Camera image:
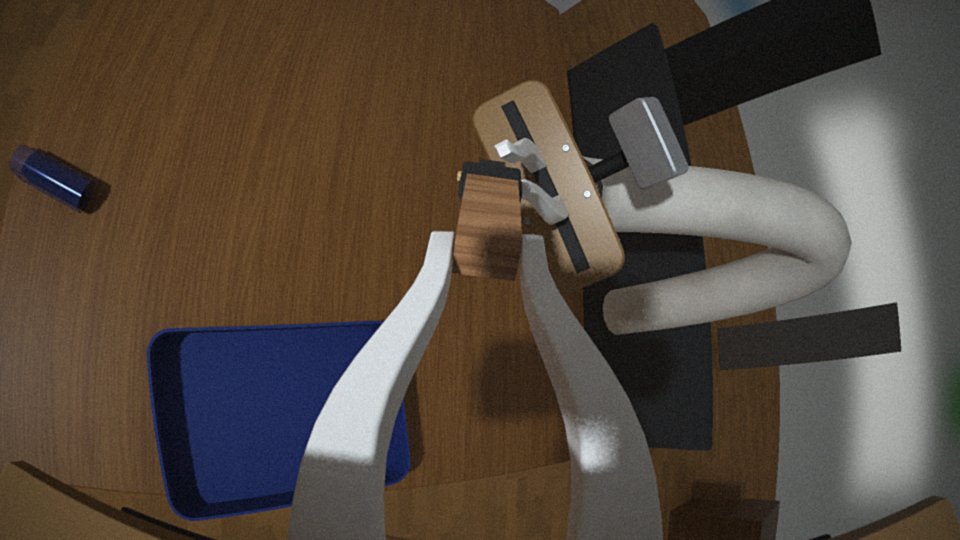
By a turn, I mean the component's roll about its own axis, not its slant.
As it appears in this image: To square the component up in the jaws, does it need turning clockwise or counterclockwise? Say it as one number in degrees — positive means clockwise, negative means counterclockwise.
-6
